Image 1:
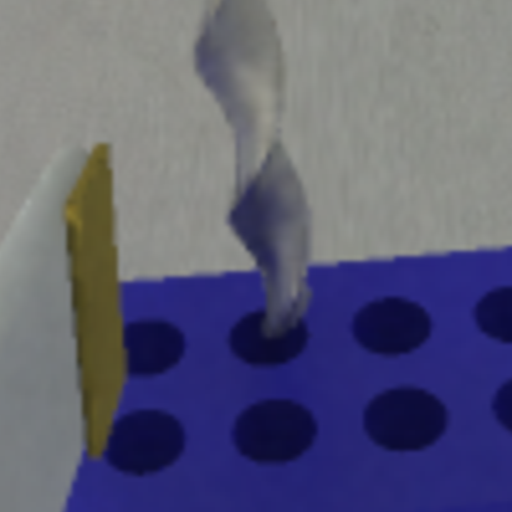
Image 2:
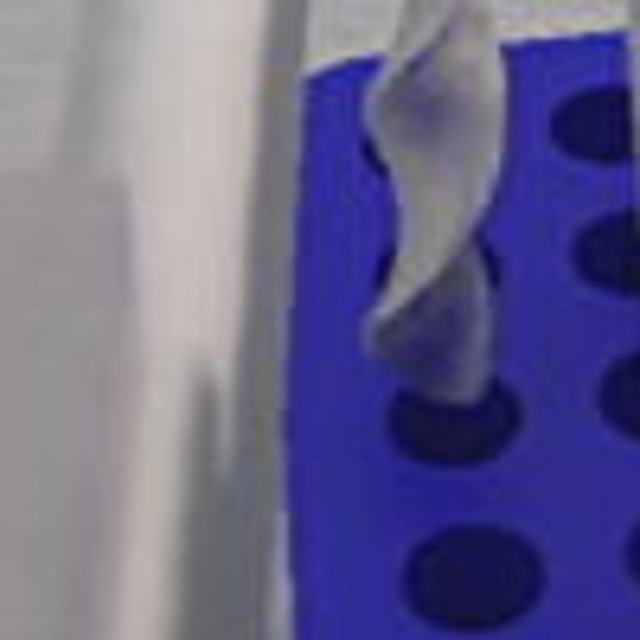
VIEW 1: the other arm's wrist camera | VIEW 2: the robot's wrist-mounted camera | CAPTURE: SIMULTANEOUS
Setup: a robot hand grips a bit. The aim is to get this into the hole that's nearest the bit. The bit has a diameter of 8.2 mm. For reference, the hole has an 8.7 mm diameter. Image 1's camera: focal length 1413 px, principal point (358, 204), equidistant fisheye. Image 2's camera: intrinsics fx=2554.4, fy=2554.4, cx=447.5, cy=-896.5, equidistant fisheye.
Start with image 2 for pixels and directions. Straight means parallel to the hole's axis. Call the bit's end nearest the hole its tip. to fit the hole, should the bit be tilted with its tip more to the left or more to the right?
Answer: right
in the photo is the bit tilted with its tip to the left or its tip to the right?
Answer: left
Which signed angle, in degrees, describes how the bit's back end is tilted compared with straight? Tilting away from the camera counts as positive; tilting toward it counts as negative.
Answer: -3°
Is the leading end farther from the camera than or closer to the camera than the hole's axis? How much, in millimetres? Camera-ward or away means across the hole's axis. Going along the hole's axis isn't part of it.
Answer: Farther, 2.3 mm
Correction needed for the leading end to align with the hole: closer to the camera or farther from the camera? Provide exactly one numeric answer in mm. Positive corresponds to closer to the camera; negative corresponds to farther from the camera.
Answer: 2.3
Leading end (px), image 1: (287, 311)
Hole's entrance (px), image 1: (268, 337)
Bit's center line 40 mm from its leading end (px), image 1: (230, 17)
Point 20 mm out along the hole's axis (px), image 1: (251, 195)
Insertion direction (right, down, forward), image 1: [0.04, 0.76, 0.65]
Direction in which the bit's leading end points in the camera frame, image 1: [0.09, 0.70, 0.71]
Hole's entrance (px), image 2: (454, 417)
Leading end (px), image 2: (426, 372)
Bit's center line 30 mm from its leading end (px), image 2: (437, 38)
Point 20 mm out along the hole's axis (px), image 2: (434, 198)
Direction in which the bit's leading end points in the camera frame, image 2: [-0.03, 0.93, 0.38]
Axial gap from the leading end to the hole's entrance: 2.2 mm
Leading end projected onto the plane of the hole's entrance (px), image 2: (428, 394)
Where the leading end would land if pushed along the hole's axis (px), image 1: (288, 325)
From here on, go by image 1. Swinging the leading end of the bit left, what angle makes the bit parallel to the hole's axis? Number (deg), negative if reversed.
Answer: 3
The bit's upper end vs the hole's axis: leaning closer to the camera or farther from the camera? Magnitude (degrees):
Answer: Closer, 5°
